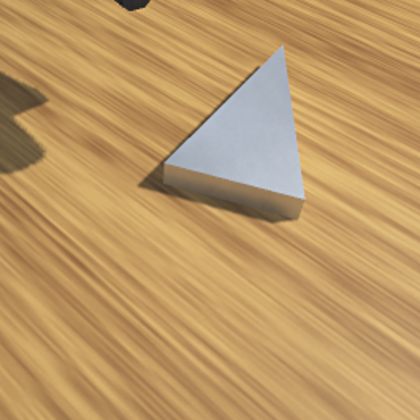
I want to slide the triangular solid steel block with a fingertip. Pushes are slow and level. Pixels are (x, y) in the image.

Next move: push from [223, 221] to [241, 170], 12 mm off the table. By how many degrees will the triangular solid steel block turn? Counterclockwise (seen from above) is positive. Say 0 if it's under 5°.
0

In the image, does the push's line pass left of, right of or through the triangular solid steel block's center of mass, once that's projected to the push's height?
Through it

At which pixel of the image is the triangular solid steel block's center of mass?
[249, 139]

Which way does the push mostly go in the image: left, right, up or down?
up
